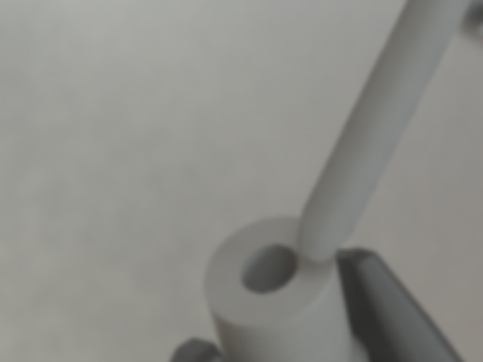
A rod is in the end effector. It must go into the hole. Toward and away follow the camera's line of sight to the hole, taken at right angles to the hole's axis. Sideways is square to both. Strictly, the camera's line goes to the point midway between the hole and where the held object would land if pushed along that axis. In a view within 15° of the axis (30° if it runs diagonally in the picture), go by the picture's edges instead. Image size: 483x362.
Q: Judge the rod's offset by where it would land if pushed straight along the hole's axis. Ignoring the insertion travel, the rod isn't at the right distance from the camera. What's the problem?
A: It's too close to the camera.
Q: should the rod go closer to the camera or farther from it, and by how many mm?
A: farther from the camera, 2.5 mm
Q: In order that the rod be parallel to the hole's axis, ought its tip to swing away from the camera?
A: yes
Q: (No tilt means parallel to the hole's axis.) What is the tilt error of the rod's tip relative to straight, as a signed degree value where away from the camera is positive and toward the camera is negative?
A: -8°
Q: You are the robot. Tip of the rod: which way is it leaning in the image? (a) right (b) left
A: b
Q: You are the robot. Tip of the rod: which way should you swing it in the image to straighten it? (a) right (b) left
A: a
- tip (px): (314, 248)
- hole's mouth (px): (269, 268)
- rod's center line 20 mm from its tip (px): (390, 97)
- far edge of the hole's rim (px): (264, 246)
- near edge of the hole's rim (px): (274, 291)
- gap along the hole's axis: 3.7 mm
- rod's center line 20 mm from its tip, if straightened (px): (286, 119)
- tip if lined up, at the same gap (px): (264, 247)
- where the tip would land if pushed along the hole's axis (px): (318, 270)
